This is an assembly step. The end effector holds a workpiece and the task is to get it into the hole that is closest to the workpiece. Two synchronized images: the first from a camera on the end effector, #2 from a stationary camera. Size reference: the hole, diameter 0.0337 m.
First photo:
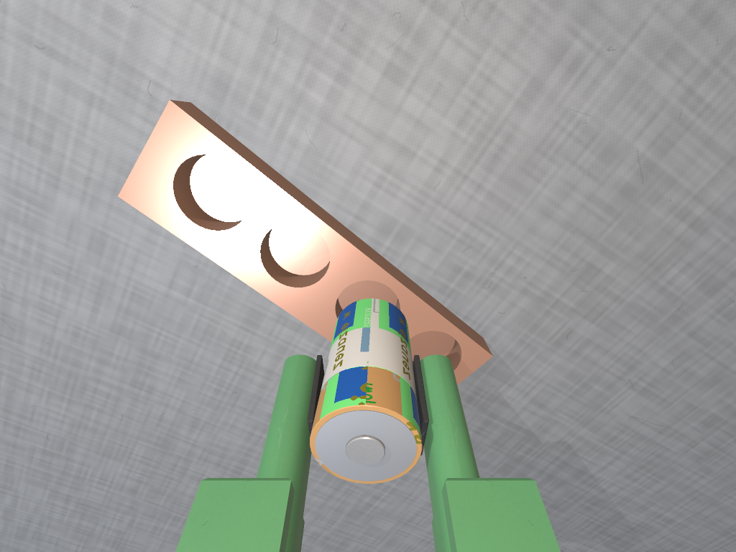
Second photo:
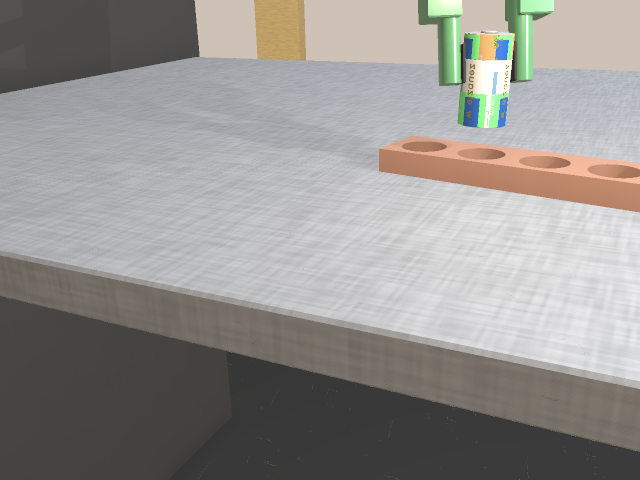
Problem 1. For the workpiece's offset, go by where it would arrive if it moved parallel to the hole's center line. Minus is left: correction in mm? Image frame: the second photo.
1.2 mm
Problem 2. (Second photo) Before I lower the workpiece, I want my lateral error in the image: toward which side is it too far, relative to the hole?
The left.
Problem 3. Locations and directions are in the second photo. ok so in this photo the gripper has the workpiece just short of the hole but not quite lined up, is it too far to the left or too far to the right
too far to the left
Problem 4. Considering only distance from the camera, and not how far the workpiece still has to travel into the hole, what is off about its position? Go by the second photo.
It is too close to the camera
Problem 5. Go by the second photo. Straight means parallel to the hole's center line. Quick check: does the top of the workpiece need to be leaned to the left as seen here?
Yes.
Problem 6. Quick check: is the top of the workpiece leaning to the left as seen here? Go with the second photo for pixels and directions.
No.
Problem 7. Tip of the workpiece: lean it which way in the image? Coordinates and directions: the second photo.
Right
